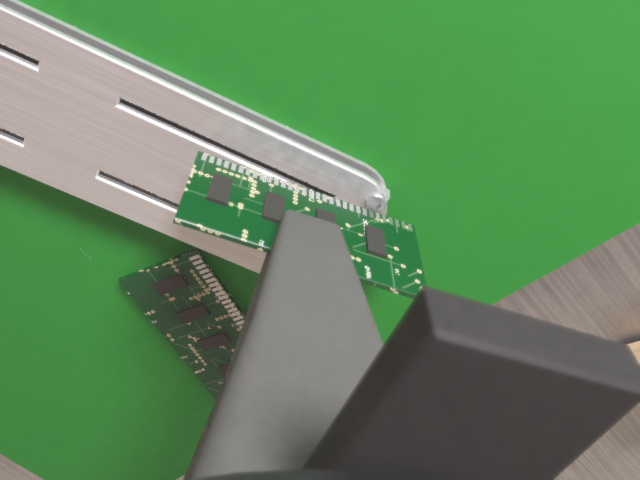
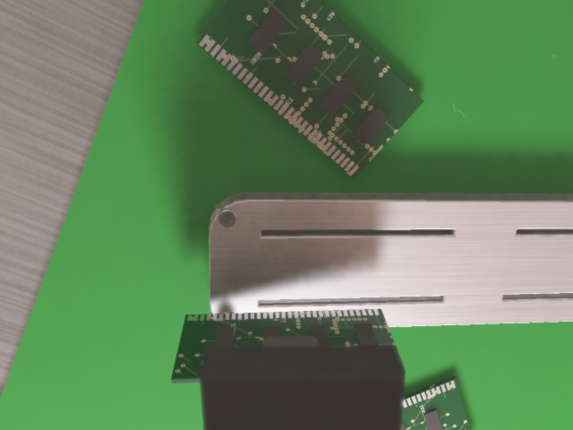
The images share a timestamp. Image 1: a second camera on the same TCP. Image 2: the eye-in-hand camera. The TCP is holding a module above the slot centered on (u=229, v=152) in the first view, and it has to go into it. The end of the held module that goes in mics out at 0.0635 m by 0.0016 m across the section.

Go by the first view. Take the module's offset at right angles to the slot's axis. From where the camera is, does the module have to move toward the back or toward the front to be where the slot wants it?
front
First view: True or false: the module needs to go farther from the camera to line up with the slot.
False
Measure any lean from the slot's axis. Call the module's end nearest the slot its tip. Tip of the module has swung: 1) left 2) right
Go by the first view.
1
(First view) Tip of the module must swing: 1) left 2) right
2
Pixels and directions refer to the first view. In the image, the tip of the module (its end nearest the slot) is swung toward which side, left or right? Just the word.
left
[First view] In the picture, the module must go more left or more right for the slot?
More left
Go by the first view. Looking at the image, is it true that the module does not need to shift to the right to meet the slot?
Yes
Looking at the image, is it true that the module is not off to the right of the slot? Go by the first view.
No
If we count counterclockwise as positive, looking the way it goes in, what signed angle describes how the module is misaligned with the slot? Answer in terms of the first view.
3.3°
